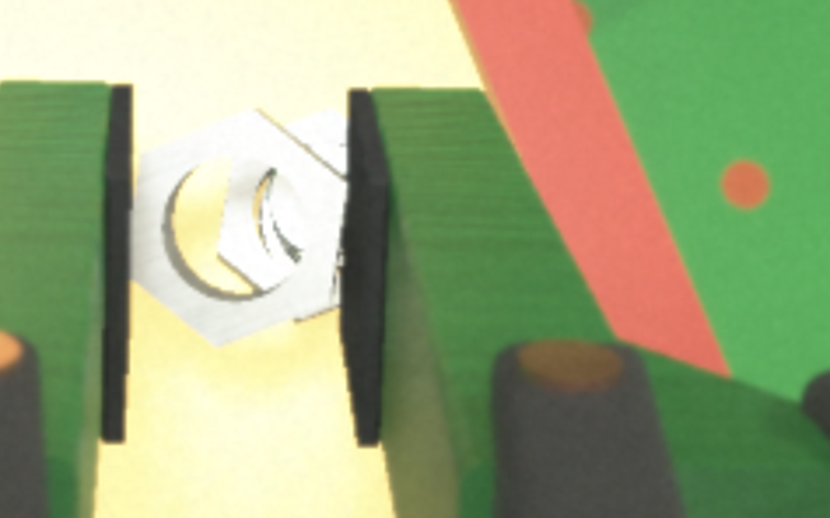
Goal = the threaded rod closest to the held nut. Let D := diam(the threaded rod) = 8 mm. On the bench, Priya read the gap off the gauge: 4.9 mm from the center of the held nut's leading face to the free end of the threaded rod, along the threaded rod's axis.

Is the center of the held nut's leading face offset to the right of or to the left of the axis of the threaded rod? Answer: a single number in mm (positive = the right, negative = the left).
-5.6

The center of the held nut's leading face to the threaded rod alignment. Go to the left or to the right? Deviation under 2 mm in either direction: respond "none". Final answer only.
right

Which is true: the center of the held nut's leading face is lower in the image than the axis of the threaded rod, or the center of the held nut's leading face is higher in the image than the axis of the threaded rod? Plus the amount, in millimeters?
lower, 2.1 mm

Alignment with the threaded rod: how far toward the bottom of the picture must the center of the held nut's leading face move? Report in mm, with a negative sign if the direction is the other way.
-2.1

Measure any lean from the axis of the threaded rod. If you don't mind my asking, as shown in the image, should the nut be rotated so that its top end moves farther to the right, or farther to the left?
Its top end should move 7° farther to the right.

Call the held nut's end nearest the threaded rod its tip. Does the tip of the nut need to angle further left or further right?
Further left

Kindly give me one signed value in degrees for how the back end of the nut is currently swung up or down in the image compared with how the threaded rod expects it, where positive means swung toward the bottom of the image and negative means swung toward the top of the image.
+10°

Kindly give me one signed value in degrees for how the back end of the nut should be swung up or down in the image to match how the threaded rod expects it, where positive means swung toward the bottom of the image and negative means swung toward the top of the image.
-10°

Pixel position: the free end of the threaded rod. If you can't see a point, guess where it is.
[325, 198]

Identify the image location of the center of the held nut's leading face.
[243, 221]

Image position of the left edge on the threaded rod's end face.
[267, 198]

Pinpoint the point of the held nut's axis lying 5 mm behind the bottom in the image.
[236, 226]

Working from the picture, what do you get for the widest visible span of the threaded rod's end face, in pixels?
116 px

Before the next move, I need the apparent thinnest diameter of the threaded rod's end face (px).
114 px

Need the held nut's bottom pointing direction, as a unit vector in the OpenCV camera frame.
[0.09, 0.06, 0.99]

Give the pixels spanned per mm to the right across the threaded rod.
15.1

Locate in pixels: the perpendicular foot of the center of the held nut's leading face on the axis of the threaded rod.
[330, 189]

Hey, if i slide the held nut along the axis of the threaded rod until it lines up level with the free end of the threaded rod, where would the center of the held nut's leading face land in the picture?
[240, 229]

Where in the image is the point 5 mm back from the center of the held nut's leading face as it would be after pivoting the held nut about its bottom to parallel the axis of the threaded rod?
[245, 213]
